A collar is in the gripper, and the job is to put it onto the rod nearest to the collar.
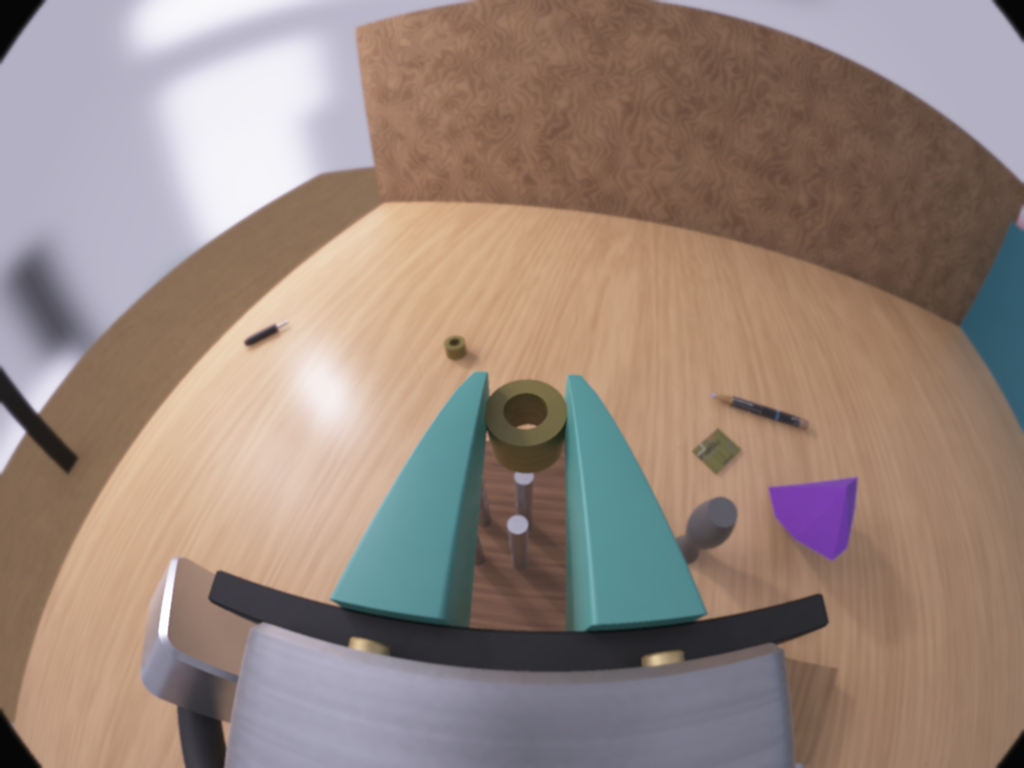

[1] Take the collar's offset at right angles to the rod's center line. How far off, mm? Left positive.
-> -4 mm
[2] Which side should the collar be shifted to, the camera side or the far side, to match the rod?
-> The far side, 6 mm.
